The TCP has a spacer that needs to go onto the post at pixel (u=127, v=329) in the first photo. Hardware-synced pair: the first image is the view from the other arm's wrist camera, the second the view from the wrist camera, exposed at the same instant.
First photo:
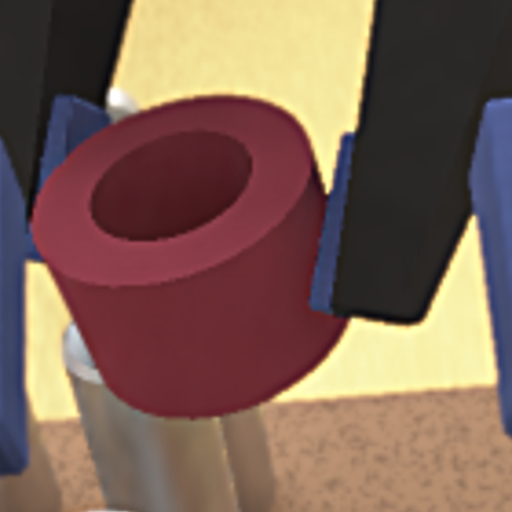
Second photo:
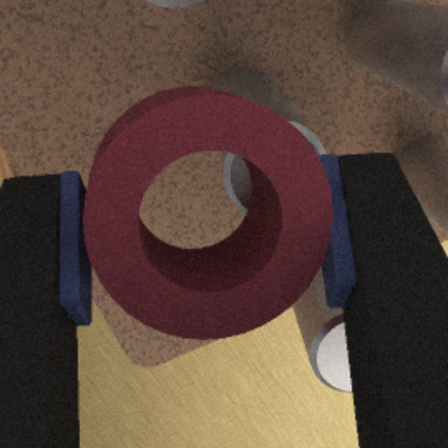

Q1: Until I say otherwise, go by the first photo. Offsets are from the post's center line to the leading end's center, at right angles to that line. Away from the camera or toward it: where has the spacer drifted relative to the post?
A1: Toward it

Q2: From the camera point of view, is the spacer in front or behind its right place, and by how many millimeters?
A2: In front, 5.6 mm

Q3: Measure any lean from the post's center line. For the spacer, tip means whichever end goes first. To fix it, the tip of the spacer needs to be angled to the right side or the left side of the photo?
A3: It needs to be angled to the left side.

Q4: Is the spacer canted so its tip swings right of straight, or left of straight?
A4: Right

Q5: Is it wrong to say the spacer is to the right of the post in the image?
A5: No

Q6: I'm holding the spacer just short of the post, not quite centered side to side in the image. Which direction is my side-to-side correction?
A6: Leftward.

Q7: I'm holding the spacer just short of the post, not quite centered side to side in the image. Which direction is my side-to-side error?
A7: Rightward.
